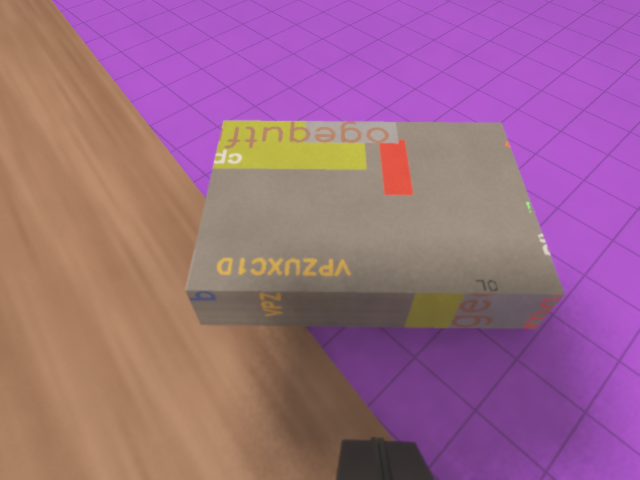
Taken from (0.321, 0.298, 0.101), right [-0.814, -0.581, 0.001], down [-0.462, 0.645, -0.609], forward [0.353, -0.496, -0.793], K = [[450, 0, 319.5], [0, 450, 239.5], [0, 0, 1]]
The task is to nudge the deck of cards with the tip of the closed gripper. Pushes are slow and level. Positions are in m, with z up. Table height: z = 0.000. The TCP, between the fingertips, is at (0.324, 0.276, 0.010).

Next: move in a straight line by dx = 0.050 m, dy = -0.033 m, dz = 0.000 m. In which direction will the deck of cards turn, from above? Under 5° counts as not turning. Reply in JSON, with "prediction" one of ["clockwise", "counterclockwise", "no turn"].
{"prediction": "clockwise"}
